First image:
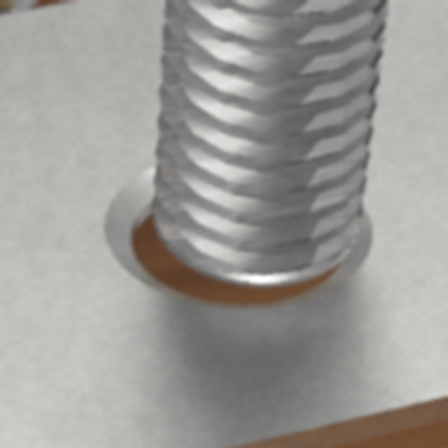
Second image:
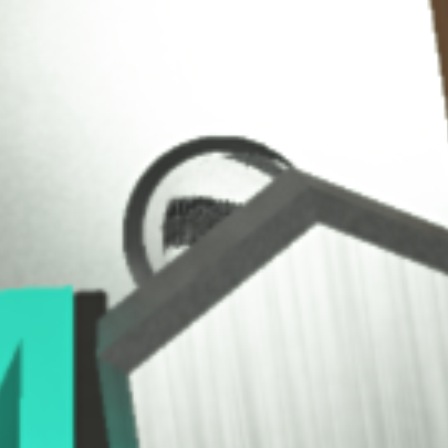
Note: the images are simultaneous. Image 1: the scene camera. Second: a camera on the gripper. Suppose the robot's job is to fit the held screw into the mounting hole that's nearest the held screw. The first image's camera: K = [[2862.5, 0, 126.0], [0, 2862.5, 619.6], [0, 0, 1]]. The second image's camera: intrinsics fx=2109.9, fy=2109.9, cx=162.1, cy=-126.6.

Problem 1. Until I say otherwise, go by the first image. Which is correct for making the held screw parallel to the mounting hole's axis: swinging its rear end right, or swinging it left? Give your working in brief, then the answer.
Leading end at (255, 220)
10 mm back along its center line: (265, 115)
If it were straight, that would be at (262, 106)
The difference has a component of 4.3 px right
At about 13.88 px/mm, that's 4.3 / 13.88 = 0.3 mm
Its rear end leans asin(0.3 / 10) = 2° that way, so its leading end points left
So: Left

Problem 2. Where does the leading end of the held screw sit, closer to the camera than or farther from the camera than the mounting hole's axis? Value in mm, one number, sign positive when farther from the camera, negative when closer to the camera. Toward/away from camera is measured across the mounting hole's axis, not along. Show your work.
Leading end at (255, 220), mounting hole at (238, 228)
Gap along the axis ≈ 1.8 mm
Pushed straight in, it lands at (254, 240)
Its miss has a component of 11.8 px closer to the camera
Scale that way ≈ 7.76 px/mm
Offset = 11.8 / 7.76 = 1.5 mm
So: -1.5

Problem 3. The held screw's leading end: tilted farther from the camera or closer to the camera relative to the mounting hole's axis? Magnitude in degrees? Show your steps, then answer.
If it were straight, the held screw would be seen about 55° from end-on
It's seen about 49° from end-on
Its rear end leans 55 - 49 = 6° closer to the camera, so its leading end points farther from the camera
So: 6 deg farther
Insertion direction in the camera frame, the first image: [-0.02, 0.73, 0.68]
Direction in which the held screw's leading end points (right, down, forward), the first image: [-0.04, 0.65, 0.76]
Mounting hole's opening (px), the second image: (222, 235)
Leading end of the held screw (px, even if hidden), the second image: (239, 230)
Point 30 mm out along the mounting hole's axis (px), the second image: (202, 278)
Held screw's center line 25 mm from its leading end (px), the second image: (256, 264)
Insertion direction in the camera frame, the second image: [0.08, 0.05, 1.00]
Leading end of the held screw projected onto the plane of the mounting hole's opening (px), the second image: (240, 227)

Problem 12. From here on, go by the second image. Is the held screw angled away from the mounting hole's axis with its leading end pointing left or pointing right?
Left

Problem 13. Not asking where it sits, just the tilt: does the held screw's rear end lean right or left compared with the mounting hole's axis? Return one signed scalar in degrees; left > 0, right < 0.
-6

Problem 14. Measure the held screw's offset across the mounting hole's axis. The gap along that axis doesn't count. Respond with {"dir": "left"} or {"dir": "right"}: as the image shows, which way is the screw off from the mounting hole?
{"dir": "right"}

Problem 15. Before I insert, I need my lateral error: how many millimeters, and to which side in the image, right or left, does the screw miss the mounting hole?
1.8 mm, right
